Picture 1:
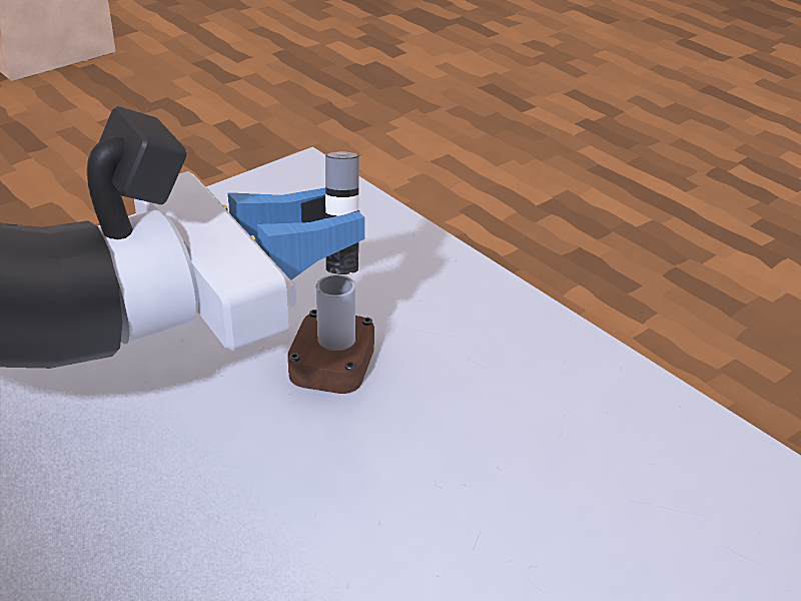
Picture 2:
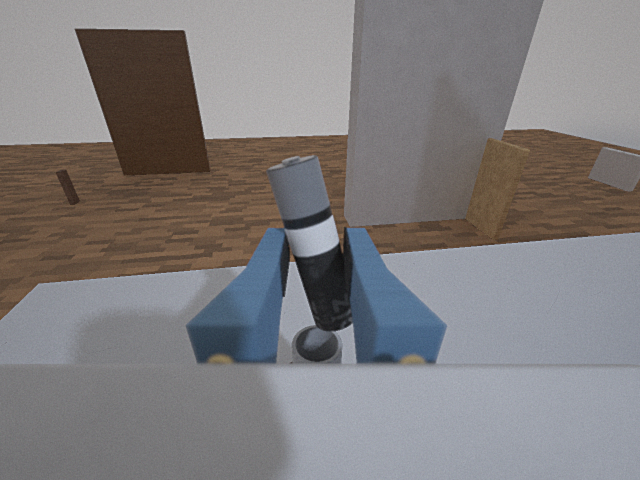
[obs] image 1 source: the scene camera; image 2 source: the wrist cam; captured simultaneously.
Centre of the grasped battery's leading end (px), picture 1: (342, 269)
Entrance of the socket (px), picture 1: (335, 285)
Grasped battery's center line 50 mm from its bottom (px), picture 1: (342, 182)
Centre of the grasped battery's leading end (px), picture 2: (336, 317)
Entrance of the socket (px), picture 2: (317, 343)
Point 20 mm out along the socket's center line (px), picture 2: (317, 309)
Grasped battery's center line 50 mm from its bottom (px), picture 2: (303, 204)
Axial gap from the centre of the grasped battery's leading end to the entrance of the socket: 15.8 mm
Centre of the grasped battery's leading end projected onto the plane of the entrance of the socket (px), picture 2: (335, 343)
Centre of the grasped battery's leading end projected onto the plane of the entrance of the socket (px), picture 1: (342, 292)
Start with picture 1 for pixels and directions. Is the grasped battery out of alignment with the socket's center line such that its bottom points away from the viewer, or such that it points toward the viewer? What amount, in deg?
Toward, 18°
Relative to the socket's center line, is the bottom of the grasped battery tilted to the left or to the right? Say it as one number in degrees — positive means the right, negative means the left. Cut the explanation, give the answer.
-1
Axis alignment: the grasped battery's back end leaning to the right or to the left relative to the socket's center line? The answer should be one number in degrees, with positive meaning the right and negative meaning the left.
1
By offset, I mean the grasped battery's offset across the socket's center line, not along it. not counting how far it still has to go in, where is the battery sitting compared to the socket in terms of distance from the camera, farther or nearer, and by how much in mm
nearer, 7.1 mm
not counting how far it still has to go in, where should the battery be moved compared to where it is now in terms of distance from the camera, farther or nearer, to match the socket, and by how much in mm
farther, 7.1 mm
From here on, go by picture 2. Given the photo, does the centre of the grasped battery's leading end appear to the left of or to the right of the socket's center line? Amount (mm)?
Right, 8.0 mm
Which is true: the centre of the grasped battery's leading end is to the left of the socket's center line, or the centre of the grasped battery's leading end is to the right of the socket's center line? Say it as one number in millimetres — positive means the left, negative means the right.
-8.0
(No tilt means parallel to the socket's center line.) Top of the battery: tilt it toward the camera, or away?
Toward
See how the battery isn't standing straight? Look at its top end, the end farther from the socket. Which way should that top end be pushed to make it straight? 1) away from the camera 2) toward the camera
2
